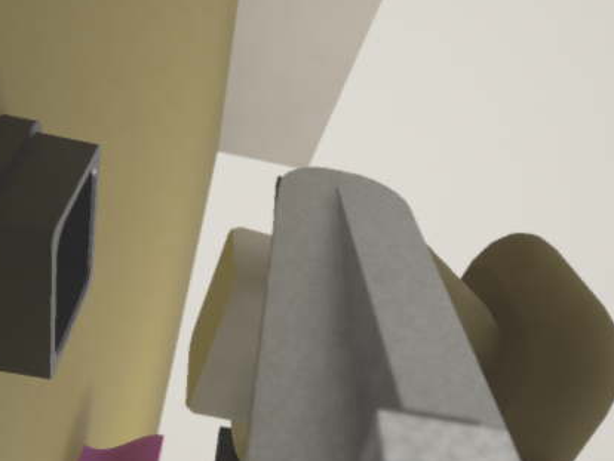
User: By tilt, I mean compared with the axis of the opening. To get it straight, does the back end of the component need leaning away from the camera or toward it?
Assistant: Toward the camera
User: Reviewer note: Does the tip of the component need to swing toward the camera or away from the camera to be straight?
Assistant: The tip needs to swing 9° away from the camera.
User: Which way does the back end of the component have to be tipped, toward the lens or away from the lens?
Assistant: Toward the lens
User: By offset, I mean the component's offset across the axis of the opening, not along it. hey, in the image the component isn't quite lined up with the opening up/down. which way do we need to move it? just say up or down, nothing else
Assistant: up
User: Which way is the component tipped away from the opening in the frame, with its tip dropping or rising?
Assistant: rising
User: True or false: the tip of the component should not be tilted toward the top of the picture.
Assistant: True
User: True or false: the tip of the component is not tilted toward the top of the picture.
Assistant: False
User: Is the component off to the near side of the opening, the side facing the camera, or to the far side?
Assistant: near
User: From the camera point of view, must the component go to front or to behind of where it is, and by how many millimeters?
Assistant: To behind, 5.2 mm
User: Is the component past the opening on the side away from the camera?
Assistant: No
